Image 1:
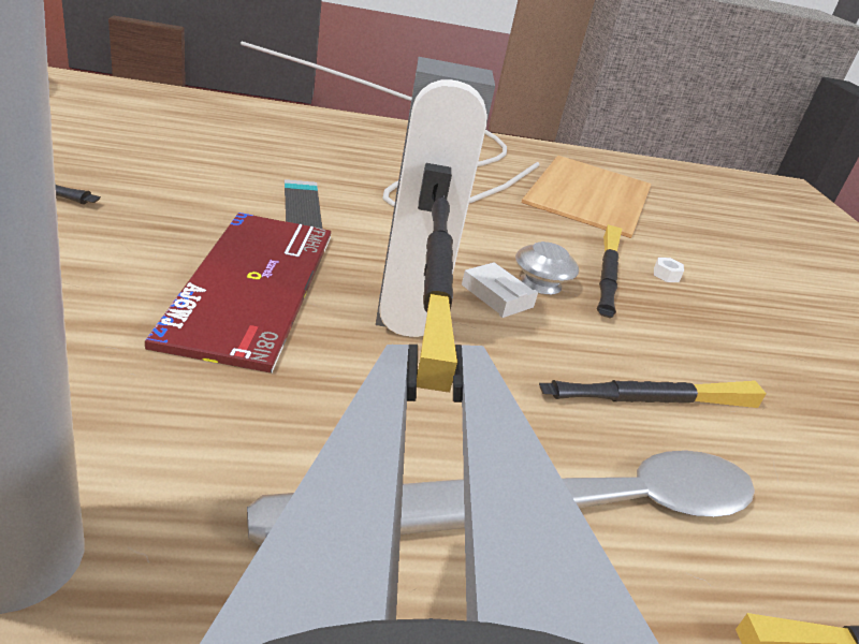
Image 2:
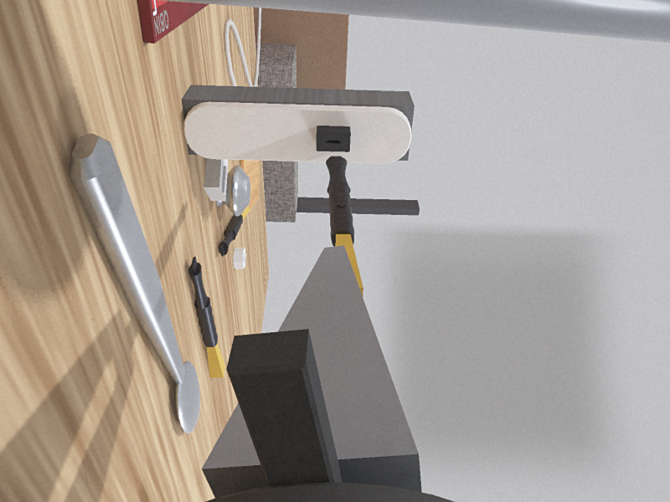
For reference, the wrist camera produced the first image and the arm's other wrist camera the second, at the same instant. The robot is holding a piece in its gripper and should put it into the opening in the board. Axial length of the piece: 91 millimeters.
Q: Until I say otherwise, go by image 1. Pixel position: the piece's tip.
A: [440, 203]
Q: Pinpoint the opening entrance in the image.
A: [434, 192]
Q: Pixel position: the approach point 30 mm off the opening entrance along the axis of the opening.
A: [433, 233]
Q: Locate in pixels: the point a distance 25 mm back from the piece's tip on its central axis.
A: [439, 238]
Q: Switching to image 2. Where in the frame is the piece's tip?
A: [335, 157]
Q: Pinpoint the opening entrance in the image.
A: [333, 141]
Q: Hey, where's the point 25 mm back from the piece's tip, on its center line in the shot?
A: [338, 185]
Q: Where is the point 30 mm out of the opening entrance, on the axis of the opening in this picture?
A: [333, 174]
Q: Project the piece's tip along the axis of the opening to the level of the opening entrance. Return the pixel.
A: [335, 146]
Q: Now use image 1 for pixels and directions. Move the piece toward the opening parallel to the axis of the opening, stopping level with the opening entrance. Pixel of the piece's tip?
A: [441, 190]
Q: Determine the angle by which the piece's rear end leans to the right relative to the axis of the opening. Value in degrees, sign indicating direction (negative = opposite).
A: 0
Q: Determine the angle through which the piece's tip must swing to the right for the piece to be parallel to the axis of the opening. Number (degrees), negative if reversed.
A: 0
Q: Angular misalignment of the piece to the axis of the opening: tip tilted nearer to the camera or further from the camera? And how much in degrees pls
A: 2 deg further
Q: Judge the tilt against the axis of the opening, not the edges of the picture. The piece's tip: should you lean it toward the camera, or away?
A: toward
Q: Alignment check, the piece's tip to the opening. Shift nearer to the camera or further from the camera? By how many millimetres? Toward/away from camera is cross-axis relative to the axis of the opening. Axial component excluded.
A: 1 mm further
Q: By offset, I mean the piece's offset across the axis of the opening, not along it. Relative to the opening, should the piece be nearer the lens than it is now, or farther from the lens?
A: Farther
